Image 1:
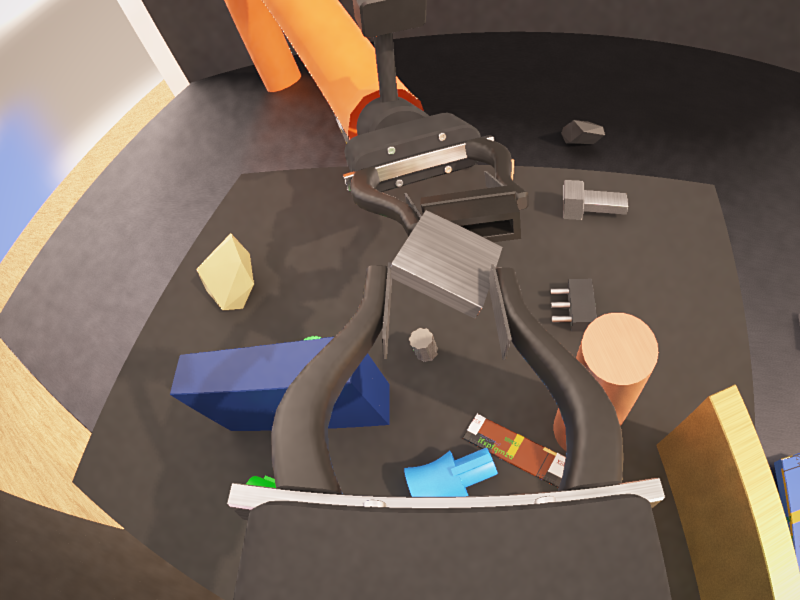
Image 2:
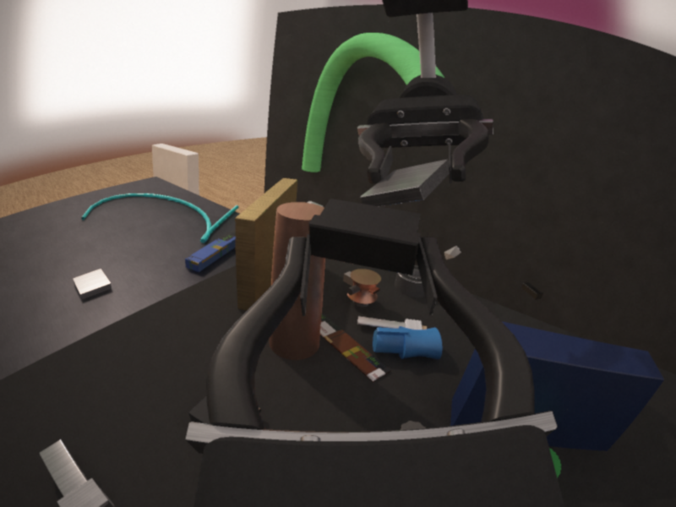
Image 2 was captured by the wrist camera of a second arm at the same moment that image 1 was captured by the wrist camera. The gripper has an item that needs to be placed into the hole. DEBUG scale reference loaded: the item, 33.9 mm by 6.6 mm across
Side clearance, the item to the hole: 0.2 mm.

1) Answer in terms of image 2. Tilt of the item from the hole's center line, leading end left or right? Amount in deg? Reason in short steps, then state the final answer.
Leading end at (390, 198)
30 mm back along its center line: (417, 174)
If it were straight, that would be at (399, 171)
The difference has a component of 17.4 px right
At about 1.88 px/mm, that's 17.4 / 1.88 = 9.3 mm
Its back end leans asin(9.3 / 30) = 18° that way, so its leading end points left
=> Left, 18 degrees
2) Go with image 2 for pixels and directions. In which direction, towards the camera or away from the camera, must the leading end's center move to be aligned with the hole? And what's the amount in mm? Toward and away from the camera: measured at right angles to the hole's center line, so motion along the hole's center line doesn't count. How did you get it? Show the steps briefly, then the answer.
Image 2: leading end at (390, 198), hole at (373, 218)
Image 1: leading end at (461, 234), hole at (473, 231)
Let g be the gap along the axis, d the offset away from image 2's camera, and s the offset to the right in image 2
s ≈ 3.8 mm
In image 2 it looks 11.7 mm out along the axis: 0.58 g - 0.82 d + 0.02 s = 11.7
In image 1 it looks 0.2 mm out along the axis: 0.53 g + 0.84 d + 0.16 s = 0.2
Solving: g = 10.2 mm, d = -6.9 mm
=> Away, 6.9 mm
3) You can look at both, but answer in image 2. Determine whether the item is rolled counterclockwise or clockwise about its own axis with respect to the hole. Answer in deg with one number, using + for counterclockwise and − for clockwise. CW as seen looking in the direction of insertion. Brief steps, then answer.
Across its leading end, its midline runs from (387, 191) to (392, 204)
Matched to the hole, that would run from (390, 192) to (389, 204)
So it's rolled about 28° clockwise
=> -28
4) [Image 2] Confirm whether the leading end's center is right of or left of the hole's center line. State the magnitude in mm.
Right, 3.8 mm
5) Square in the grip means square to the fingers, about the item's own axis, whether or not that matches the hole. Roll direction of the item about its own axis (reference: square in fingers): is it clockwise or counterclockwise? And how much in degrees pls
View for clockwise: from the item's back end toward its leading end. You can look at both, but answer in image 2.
Clockwise, 16 degrees
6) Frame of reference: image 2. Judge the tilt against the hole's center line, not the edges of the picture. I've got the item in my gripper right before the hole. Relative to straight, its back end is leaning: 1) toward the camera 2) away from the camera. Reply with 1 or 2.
1
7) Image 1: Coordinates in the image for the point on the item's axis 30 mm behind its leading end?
(439, 279)
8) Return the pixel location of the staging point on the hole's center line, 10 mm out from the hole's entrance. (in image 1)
(476, 244)
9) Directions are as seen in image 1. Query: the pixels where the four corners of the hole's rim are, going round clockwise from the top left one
(433, 230), (512, 219), (513, 233), (436, 243)
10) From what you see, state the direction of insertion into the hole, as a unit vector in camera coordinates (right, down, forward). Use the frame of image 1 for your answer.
[0.05, -0.65, 0.76]
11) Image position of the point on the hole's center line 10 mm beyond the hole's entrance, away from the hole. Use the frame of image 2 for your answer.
(378, 207)
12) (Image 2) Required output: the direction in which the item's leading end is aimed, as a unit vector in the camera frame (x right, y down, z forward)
[-0.58, 0.53, -0.62]
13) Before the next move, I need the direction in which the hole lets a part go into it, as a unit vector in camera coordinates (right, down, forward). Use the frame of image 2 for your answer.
[-0.29, 0.61, -0.74]
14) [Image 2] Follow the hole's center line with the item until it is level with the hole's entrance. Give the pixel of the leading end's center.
(386, 209)
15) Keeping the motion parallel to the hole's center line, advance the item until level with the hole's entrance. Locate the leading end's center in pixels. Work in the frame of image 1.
(459, 221)
